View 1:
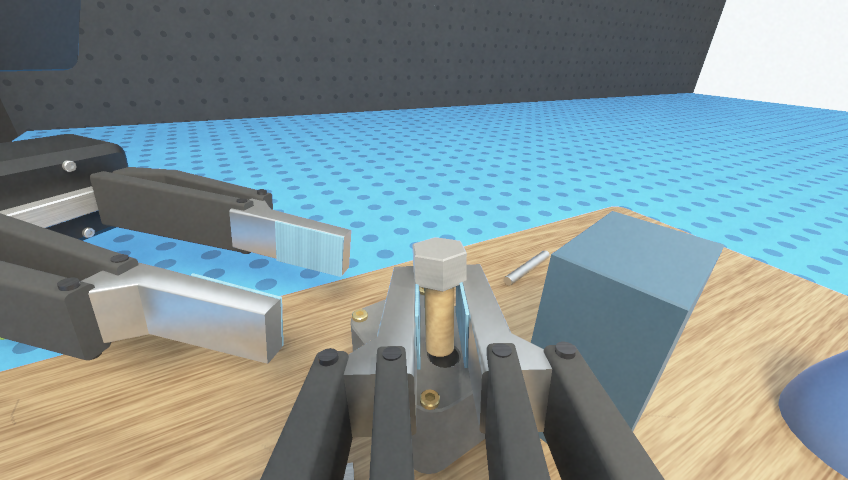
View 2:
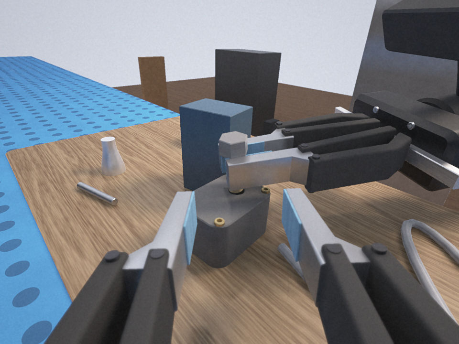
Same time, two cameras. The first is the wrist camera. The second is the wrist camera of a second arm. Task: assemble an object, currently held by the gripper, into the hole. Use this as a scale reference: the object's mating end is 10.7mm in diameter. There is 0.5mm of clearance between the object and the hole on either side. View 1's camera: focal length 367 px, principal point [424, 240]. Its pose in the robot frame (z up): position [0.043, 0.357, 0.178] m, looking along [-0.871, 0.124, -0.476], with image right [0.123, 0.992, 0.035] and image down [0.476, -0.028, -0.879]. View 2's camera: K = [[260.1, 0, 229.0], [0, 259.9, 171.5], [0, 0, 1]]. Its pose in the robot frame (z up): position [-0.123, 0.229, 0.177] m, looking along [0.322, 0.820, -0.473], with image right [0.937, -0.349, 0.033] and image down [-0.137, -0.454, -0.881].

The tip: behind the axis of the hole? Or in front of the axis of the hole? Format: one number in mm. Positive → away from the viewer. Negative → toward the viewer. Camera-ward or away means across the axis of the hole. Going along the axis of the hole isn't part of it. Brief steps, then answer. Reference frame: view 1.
View 1: tip at [439, 347], hole at [443, 354]
View 2: tip at [235, 188], hole at [236, 190]
Let g be the gap along the axis, d the offset away from view 1's camera, and s the offset to the right in view 1
s ≈ -1.8 mm
In view 1 it looks 2.5 mm out along the axis: 0.7 g + 0.71 d + 0.01 s = 2.5
In view 2 it looks -0.7 mm across the axis (right is positive): -0.98 d - 0.18 s = -0.7
Solving: g = 2.5 mm, d = 1.0 mm
Final answer: 1.0
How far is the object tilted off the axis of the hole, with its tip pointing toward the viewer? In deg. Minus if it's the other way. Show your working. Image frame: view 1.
Tip at [439, 347]
30 mm back along its center line: [439, 277]
If it were straight, that would be at [444, 282]
The difference has a component of 4.8 px away from the viewer
At about 1.64 px/mm, that's 4.8 / 1.64 = 2.9 mm
Its top leans asin(2.9 / 30) = 6° that way, so its tip points toward the viewer
Final answer: 6
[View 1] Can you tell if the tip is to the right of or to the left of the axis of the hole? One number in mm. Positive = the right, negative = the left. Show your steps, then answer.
Tip at [439, 347], hole at [443, 354]
Gap along the axis ≈ 2.6 mm
Pushed straight in, it lands at [439, 352]
Its miss has a component of 4.6 px to the left
Scale that way ≈ 2.62 px/mm
Offset = 4.6 / 2.62 = 1.8 mm
Final answer: -1.8
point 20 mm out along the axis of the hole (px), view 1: [447, 313]
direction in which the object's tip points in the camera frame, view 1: [0.03, 0.92, 0.38]
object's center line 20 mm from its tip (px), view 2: [234, 165]
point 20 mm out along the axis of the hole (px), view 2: [237, 166]
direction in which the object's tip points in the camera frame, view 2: [0.05, 0.84, 0.54]
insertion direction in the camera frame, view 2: [-0.03, 0.88, 0.47]
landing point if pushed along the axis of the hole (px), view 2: [235, 191]
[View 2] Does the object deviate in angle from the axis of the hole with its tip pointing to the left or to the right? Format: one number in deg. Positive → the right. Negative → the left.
5
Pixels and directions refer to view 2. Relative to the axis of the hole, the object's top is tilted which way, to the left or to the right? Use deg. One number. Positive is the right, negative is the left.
-5
